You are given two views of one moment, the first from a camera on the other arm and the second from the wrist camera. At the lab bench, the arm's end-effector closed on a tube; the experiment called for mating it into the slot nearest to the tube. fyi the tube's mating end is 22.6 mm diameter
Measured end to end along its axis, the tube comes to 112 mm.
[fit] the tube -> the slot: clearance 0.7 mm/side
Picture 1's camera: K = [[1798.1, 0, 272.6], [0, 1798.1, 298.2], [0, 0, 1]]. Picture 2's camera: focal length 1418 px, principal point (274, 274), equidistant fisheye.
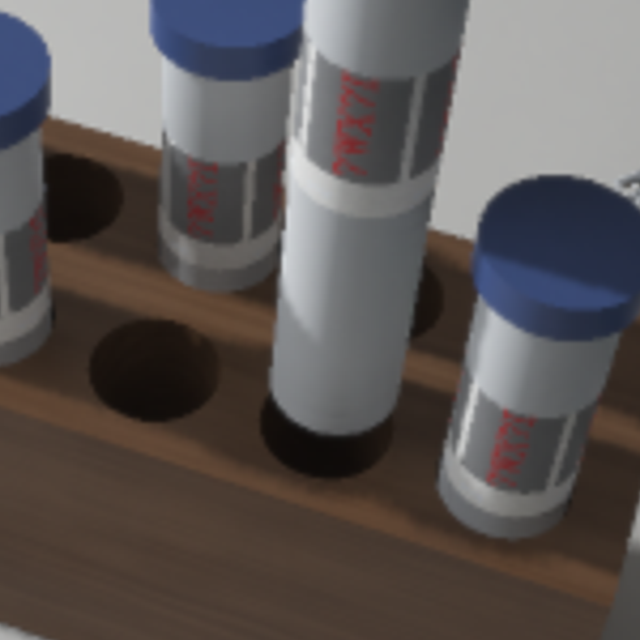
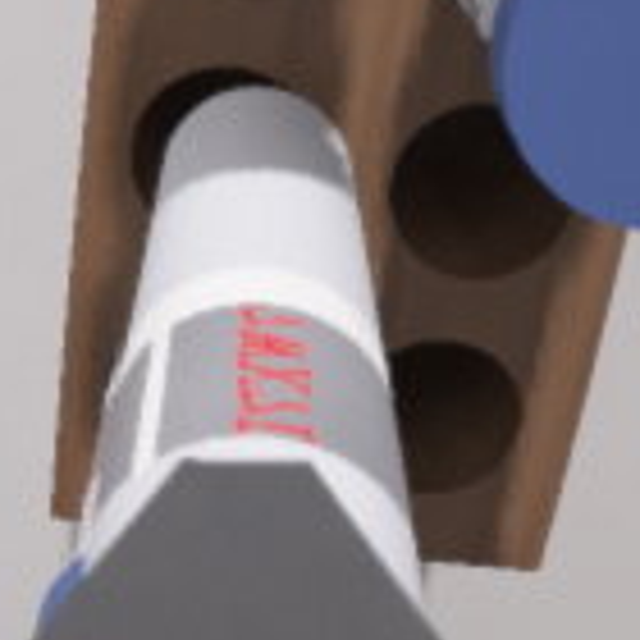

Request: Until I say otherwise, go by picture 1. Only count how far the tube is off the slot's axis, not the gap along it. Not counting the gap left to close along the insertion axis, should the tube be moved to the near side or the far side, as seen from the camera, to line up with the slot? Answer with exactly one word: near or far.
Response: near
